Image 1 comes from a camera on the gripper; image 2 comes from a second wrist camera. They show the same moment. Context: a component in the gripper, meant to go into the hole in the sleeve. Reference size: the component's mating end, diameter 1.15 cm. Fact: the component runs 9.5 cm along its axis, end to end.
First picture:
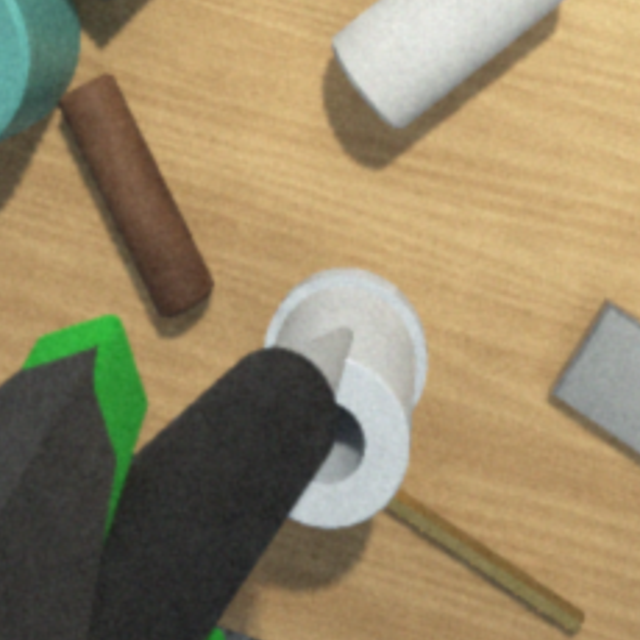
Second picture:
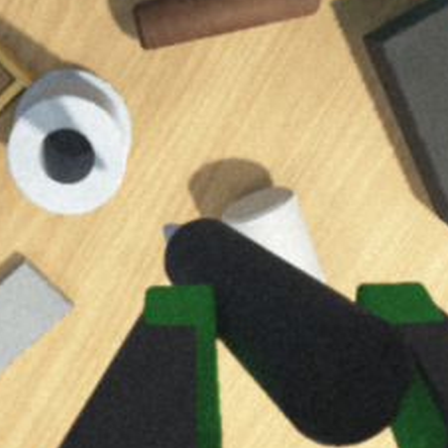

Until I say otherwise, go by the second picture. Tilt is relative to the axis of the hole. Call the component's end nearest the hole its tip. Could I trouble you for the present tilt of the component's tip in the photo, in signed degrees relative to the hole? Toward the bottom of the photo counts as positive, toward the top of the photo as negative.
+7°

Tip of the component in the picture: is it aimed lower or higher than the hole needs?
lower

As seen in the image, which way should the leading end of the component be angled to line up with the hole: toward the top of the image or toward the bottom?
top

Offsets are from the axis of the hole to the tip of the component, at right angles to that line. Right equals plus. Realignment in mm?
-21.3 mm

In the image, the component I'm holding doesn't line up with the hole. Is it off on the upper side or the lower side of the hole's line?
lower

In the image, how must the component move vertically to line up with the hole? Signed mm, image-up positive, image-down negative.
+11.6 mm

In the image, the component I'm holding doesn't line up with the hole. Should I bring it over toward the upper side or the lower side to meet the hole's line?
upper

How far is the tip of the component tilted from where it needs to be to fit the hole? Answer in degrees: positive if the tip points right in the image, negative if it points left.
-7°
